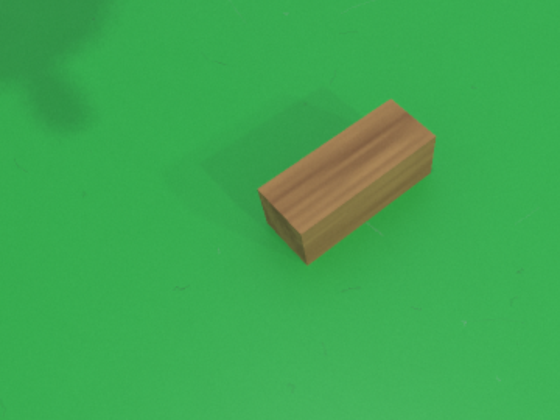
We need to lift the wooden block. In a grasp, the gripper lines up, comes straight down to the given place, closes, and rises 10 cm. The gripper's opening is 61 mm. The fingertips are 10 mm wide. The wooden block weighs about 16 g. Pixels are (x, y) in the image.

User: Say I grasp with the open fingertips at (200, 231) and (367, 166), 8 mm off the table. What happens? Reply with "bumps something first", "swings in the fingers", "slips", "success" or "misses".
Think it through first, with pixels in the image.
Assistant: Way in: a finger hits the wooden block at (364, 133).
Answer: bumps something first
